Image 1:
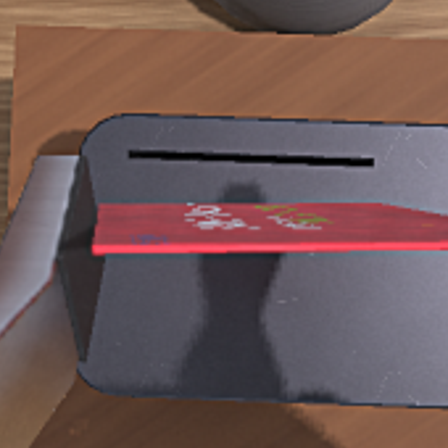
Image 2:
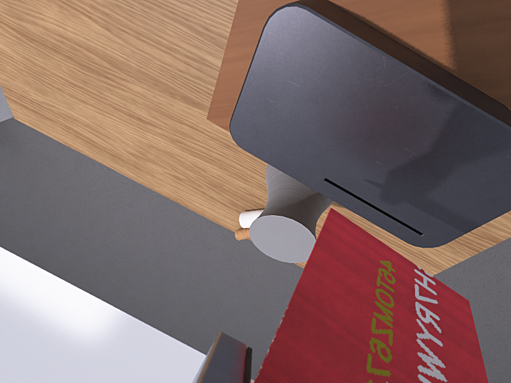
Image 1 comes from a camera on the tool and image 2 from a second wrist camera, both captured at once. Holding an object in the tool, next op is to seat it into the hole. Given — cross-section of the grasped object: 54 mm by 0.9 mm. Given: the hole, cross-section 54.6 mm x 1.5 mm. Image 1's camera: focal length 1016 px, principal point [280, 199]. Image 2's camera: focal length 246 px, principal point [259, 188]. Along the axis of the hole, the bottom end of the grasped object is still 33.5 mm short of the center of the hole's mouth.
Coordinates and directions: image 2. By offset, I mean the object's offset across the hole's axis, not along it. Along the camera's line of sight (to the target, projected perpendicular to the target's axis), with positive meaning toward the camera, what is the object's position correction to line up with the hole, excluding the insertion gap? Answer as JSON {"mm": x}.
{"mm": -9}

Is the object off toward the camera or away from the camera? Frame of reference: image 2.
toward the camera

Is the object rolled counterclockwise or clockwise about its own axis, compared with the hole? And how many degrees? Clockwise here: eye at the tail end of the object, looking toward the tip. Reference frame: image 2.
counterclockwise, 2°

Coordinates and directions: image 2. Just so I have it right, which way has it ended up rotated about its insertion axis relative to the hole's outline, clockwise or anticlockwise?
Anticlockwise

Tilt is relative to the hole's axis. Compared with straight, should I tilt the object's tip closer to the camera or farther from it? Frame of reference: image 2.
Closer to the camera.

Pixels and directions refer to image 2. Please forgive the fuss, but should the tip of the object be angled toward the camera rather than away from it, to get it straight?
Yes

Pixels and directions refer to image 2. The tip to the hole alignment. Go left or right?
left

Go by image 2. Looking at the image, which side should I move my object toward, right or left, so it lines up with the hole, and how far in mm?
Left, 7 mm
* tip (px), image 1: [243, 206]
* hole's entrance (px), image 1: [250, 158]
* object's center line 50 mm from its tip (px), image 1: [289, 223]
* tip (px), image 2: [396, 252]
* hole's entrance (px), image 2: [373, 207]
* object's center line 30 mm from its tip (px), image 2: [392, 330]
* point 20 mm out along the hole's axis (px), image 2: [374, 239]
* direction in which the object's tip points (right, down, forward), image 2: [0.45, -0.47, 0.76]
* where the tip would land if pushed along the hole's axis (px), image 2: [390, 192]
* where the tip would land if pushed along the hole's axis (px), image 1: [250, 209]
